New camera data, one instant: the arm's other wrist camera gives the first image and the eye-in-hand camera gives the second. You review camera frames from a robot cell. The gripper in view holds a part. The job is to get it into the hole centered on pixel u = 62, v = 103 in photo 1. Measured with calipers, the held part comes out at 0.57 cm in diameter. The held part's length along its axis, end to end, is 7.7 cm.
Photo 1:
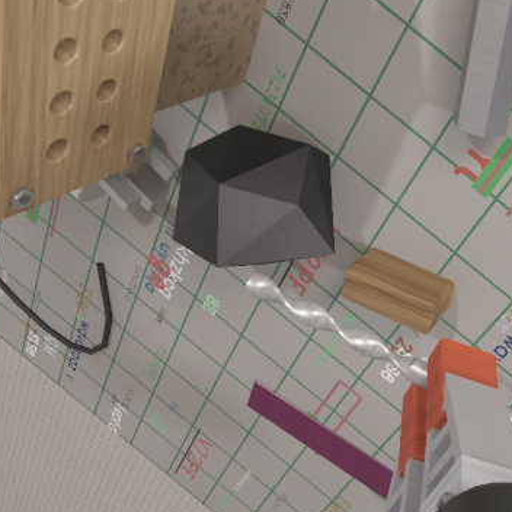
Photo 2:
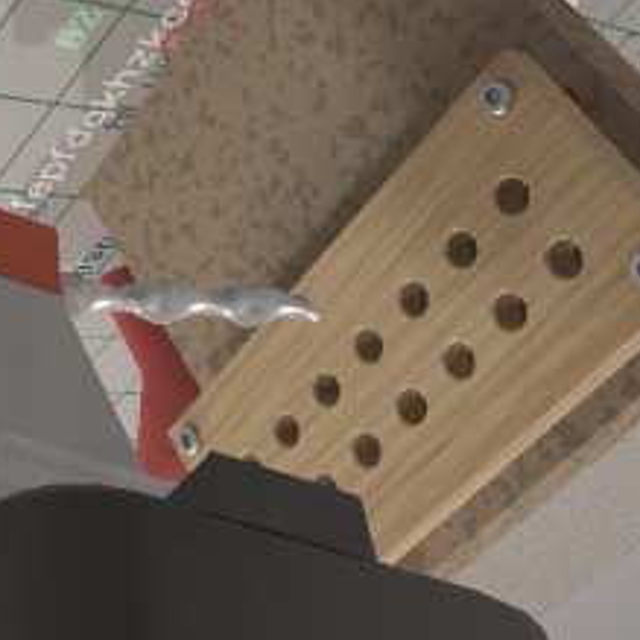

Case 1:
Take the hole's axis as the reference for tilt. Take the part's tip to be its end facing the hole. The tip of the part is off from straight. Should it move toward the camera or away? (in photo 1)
away
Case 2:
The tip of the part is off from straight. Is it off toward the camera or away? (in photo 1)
toward
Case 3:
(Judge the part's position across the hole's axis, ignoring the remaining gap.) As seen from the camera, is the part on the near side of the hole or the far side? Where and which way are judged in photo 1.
far
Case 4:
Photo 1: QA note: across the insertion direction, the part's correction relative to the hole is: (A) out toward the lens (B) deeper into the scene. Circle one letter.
A
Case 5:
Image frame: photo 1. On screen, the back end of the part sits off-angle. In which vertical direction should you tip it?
Down
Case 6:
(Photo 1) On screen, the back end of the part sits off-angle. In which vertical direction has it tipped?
Up
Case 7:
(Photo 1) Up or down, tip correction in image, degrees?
Up 7°
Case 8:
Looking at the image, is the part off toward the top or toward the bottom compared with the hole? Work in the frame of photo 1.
It's off toward the bottom of the image.
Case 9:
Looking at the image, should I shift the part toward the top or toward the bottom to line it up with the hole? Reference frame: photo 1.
Shift it toward the top of the image.
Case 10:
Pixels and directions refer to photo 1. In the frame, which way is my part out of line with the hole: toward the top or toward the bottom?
bottom
